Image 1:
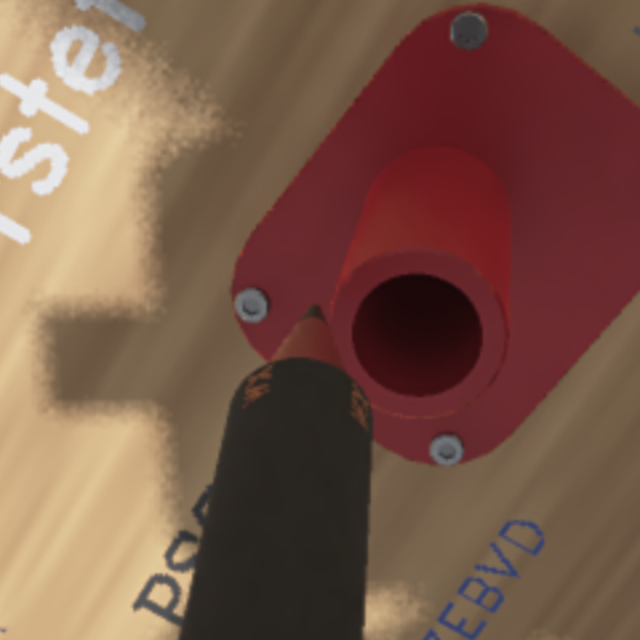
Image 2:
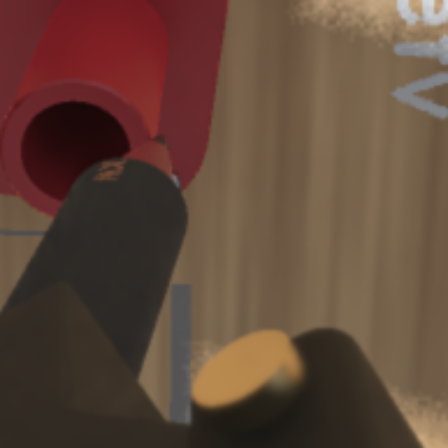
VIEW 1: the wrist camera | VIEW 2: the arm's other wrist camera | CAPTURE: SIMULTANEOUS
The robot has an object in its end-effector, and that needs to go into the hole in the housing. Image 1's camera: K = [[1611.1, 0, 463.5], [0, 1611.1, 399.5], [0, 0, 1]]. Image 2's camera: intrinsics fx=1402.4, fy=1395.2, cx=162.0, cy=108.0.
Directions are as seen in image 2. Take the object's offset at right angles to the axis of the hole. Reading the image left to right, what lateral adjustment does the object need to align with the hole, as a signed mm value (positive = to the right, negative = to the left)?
-9.3 mm
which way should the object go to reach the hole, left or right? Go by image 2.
left
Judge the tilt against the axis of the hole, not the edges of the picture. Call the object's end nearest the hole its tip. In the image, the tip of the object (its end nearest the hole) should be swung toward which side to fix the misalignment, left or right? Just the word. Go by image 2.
left
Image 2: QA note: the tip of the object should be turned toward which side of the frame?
Left
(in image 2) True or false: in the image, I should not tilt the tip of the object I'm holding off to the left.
False
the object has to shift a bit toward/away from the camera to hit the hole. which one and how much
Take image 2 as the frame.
away, 4.4 mm
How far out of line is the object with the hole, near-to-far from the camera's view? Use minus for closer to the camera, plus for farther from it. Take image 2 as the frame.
-4.4 mm
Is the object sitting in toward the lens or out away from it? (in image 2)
in
